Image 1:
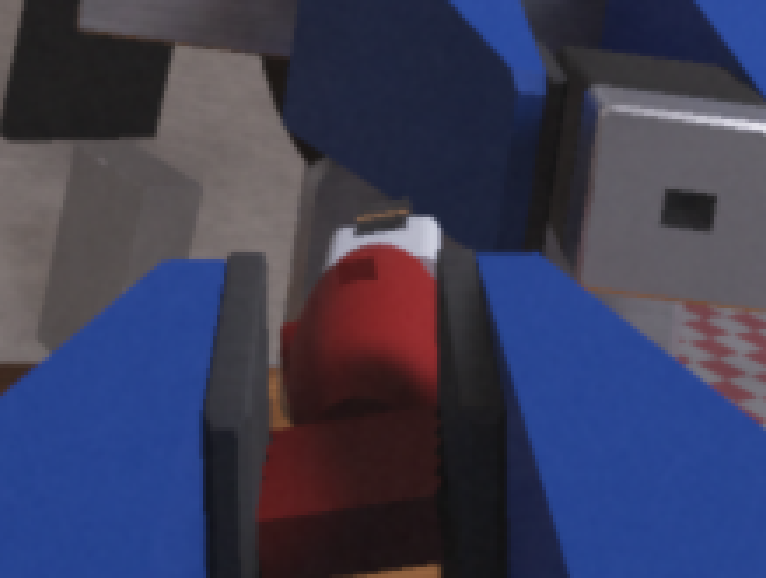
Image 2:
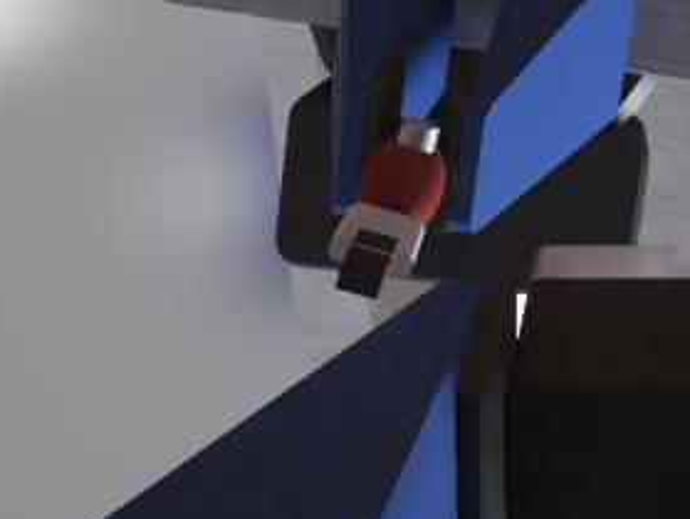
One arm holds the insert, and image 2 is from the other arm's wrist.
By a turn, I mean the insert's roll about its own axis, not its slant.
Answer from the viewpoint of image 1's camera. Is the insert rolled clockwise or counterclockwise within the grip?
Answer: Counterclockwise
